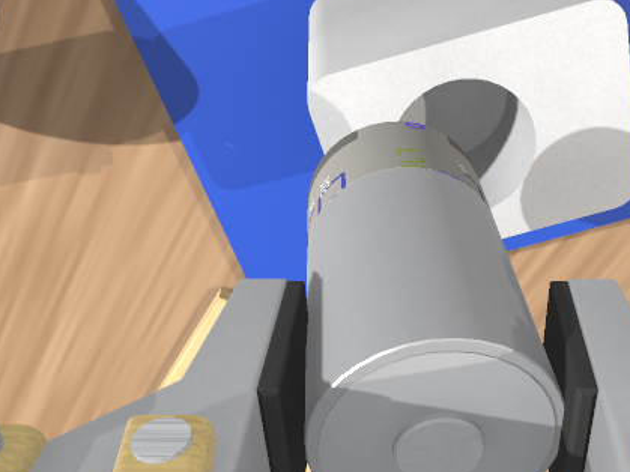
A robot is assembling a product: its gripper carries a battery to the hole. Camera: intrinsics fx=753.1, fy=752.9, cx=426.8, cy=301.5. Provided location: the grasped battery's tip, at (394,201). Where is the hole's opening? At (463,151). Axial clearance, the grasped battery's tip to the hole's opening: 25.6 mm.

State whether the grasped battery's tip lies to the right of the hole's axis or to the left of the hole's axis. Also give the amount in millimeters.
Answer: left, 13 mm
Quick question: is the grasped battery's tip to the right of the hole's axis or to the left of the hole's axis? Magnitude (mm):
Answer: left, 13 mm
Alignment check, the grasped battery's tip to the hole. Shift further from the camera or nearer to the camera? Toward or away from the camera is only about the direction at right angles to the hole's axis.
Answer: further
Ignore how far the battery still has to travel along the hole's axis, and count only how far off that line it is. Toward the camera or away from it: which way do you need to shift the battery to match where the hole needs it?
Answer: Away
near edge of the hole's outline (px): (446,82)
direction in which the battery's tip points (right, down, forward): [-0.12, -0.58, 0.80]
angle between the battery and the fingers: 7 degrees
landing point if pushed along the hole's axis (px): (382,133)
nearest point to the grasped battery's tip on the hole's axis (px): (489,219)
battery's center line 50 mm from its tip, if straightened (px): (438,444)
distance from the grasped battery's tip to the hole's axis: 15 mm
